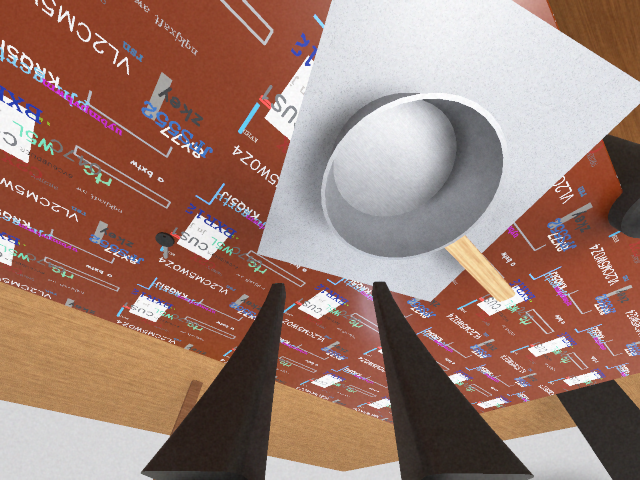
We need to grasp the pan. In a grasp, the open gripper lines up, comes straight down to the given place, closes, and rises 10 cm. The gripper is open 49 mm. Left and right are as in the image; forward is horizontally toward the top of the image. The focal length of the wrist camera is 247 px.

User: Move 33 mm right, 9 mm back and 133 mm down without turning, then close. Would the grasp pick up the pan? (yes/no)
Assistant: no
